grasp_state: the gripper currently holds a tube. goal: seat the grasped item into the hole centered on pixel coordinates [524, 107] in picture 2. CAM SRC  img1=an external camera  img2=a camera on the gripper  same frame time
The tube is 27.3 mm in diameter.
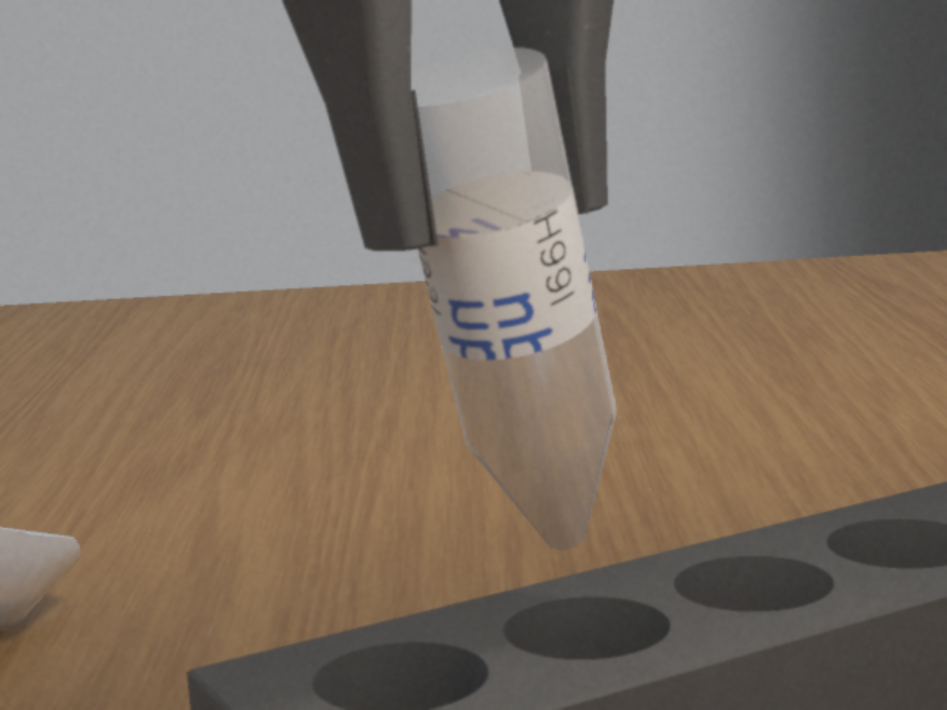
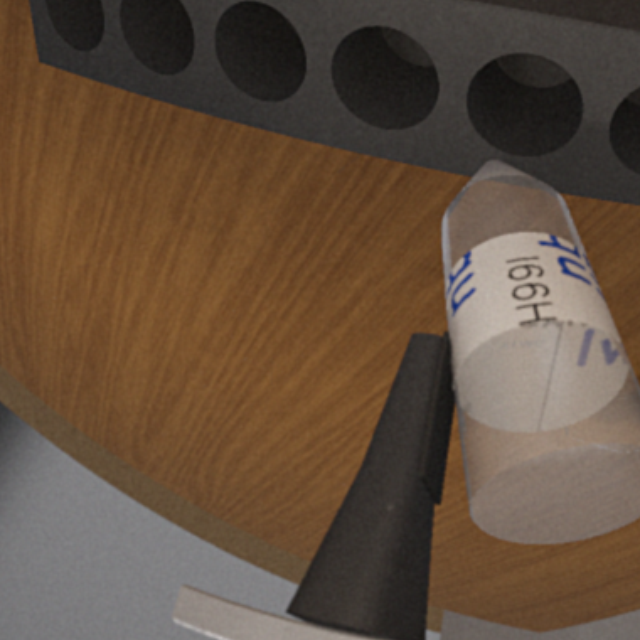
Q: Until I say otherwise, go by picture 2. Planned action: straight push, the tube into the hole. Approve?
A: No. Swing the tube's rear end 13° to the left and 8° away from the viewer, pivoting on its tip. Move the tube 3 mm to the right and 13 mm toward the viewer. Then slide it straight in.
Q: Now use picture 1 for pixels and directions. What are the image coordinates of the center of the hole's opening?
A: [586, 626]
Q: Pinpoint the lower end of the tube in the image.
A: [566, 539]
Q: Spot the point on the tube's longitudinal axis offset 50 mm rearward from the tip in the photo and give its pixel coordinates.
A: [511, 293]
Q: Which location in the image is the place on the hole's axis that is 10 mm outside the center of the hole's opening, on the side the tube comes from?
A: [584, 573]
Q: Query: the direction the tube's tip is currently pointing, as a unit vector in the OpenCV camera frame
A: [0.21, 0.88, 0.42]
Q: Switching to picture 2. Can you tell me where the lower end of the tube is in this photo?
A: [494, 172]
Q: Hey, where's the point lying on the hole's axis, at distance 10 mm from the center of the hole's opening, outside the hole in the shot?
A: [519, 127]
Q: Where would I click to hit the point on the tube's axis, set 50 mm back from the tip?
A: [525, 312]
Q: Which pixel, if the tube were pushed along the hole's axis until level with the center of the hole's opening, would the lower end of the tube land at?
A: [501, 146]
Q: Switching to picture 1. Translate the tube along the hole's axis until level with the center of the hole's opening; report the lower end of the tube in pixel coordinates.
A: [569, 600]
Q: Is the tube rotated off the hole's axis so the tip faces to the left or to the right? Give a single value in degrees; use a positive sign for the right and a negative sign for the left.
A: 8
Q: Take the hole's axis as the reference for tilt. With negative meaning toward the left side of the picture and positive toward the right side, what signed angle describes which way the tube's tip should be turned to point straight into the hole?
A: -8°
